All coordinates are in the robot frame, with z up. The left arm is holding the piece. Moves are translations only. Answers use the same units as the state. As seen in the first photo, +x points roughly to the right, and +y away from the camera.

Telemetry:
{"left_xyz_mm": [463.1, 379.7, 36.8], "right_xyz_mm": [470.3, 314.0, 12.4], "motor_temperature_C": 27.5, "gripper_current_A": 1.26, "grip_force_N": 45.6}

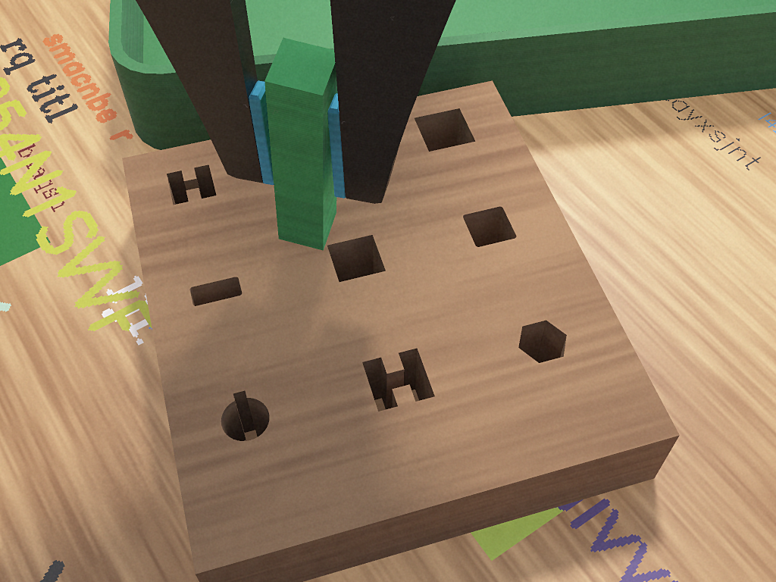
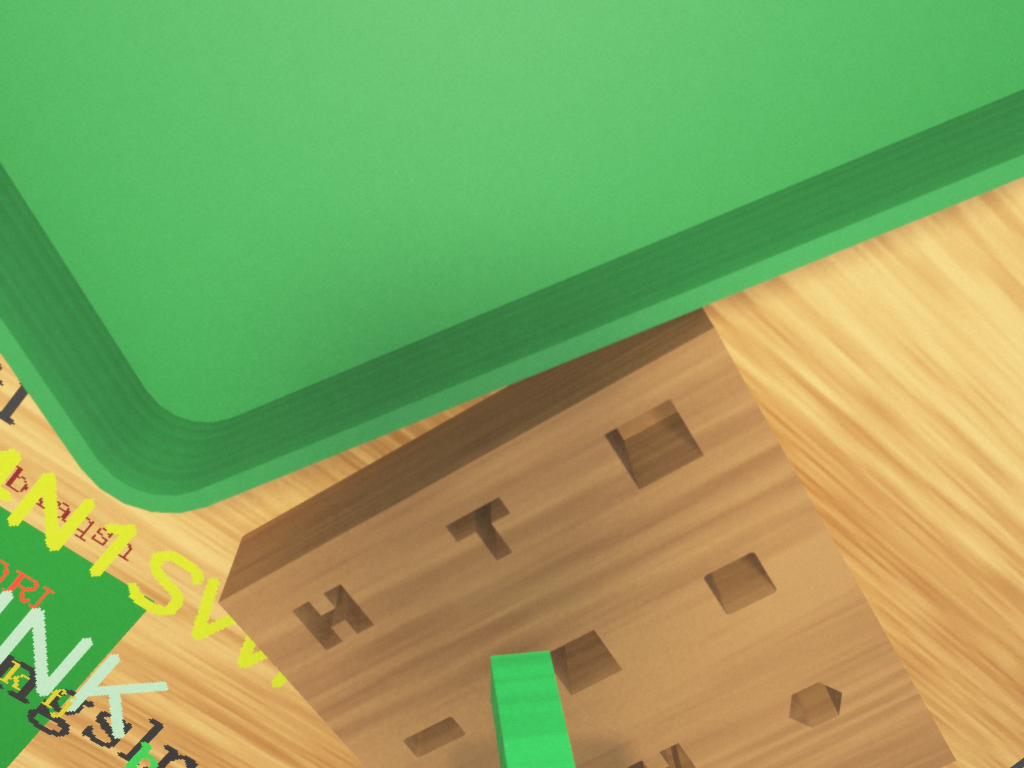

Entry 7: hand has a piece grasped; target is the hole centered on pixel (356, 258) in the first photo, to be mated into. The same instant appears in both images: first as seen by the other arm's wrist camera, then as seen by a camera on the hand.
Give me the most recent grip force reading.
45.6 N
